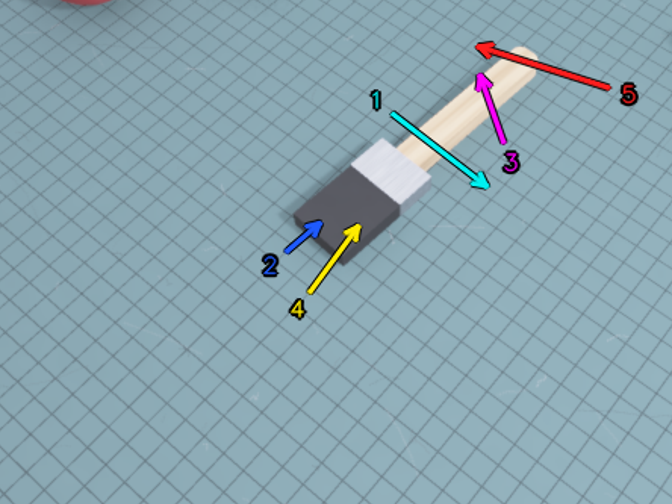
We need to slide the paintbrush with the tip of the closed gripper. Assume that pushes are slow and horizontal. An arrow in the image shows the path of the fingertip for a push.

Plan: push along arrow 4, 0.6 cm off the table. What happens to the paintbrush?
It slides along with almost no turn.
